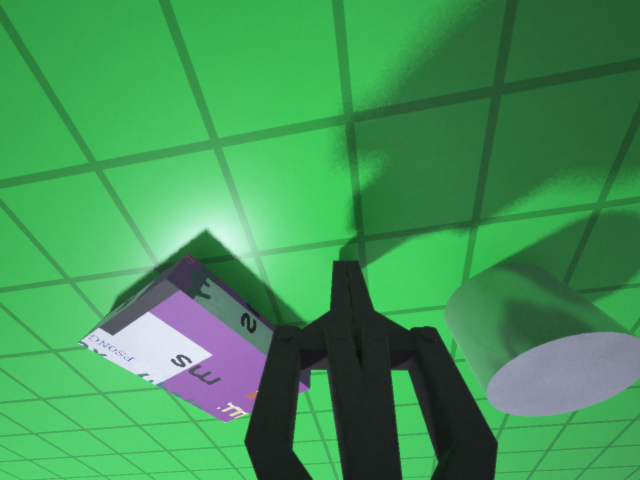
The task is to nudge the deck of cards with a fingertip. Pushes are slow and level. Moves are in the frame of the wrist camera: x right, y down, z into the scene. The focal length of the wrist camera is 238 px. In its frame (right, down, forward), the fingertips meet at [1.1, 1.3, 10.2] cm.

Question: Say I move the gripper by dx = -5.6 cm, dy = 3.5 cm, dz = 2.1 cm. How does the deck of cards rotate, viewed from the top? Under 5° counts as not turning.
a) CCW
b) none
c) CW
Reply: b

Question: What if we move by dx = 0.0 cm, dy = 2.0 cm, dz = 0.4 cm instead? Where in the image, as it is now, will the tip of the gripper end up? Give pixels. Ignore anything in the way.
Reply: [343, 313]

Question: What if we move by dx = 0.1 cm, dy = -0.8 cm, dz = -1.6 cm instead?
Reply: [351, 253]
